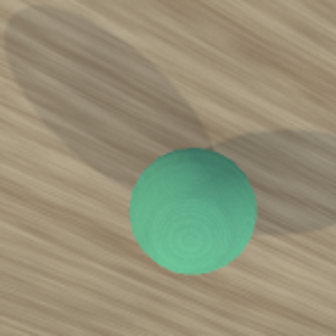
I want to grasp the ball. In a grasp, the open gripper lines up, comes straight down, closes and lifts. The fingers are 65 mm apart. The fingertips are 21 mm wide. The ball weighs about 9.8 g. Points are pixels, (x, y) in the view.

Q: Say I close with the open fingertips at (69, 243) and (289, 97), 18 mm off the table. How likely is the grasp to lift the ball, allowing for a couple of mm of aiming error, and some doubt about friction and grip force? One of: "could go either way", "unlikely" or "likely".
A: likely
